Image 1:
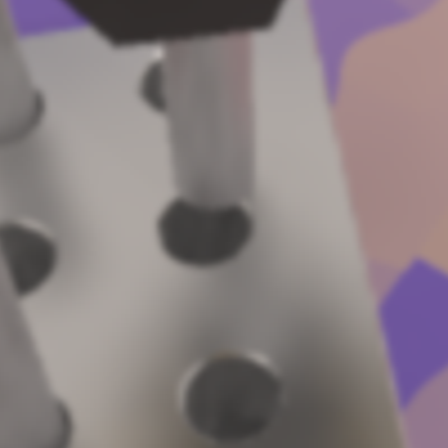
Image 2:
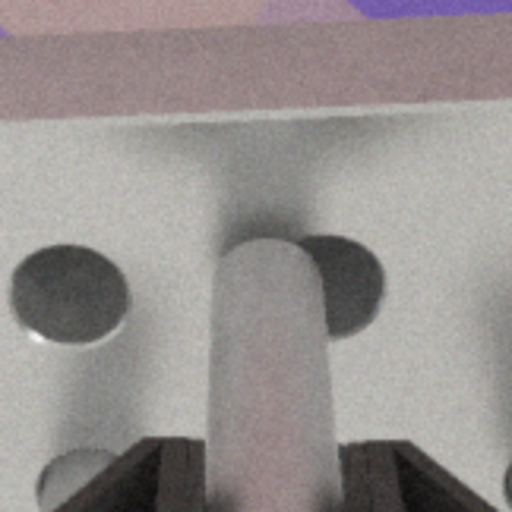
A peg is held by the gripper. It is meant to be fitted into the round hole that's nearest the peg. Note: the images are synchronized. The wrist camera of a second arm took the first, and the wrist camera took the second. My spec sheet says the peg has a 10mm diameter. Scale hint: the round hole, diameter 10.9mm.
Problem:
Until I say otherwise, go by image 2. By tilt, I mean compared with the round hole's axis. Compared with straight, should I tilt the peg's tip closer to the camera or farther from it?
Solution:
Closer to the camera.
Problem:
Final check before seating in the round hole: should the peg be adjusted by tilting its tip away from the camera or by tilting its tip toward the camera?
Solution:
It should be adjusted by tilting its tip 4° toward the camera.
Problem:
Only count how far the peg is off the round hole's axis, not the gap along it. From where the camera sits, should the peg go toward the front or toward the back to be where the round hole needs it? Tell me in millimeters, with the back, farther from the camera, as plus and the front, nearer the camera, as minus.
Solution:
+2 mm
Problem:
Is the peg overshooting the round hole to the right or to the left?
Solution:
left
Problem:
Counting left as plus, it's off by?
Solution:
5 mm
